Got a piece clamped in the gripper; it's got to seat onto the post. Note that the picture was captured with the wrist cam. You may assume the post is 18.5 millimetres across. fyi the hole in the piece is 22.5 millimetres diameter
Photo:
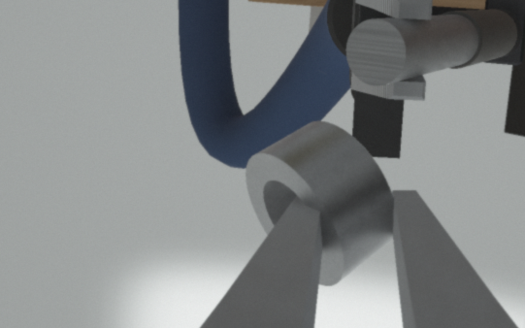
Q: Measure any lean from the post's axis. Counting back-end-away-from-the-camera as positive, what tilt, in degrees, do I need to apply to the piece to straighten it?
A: -25 degrees

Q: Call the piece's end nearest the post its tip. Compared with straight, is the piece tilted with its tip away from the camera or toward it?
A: It's tilted with its tip toward the camera.
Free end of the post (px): (375, 52)

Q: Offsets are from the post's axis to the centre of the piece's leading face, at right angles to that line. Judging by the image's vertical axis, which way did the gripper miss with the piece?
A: Down
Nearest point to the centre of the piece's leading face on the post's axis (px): (346, 57)
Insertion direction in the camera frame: [0.49, -0.14, 0.86]
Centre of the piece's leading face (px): (345, 184)

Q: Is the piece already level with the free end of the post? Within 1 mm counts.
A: No

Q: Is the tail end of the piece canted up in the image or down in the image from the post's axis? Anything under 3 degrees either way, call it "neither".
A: Down

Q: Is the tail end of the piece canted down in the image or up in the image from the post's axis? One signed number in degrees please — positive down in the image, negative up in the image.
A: 10

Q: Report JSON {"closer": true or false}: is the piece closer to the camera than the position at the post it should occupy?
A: {"closer": false}
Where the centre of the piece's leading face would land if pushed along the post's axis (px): (373, 169)
